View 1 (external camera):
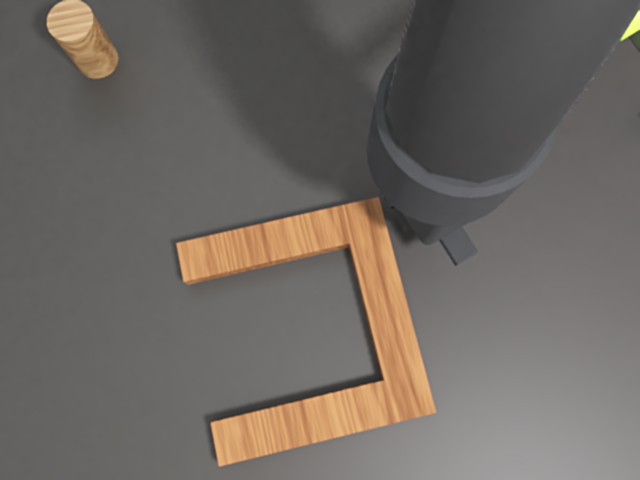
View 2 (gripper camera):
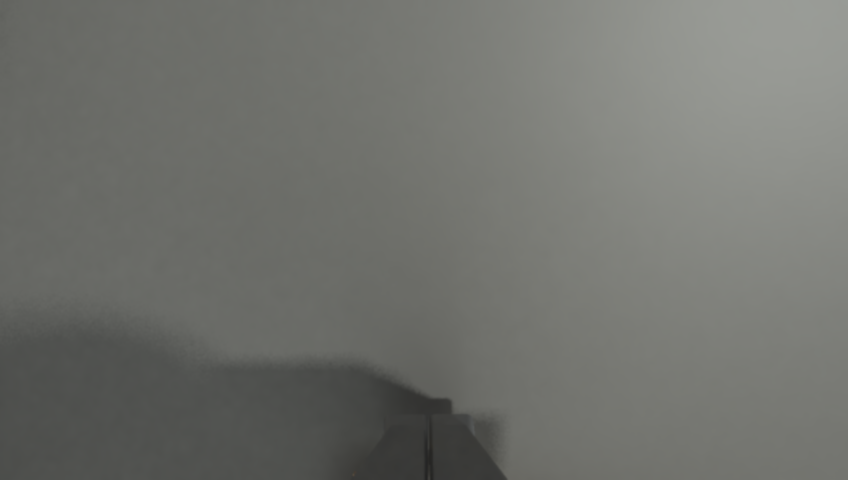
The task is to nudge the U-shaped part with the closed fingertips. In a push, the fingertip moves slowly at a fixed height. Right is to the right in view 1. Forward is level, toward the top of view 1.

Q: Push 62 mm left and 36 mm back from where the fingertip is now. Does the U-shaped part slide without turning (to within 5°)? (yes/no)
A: no
